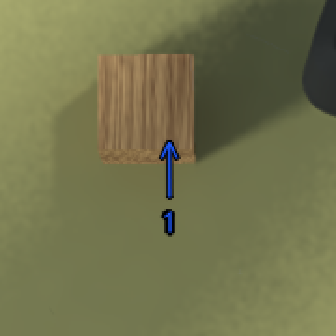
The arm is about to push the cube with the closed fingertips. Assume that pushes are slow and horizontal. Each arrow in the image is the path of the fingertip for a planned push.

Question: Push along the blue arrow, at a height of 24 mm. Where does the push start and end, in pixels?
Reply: From (169, 196) to (169, 142)

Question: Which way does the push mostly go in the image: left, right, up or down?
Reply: up

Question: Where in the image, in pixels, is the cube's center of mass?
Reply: (147, 110)

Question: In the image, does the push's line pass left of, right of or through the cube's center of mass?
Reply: Right of it

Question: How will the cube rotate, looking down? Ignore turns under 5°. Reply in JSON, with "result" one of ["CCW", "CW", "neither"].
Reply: {"result": "CCW"}
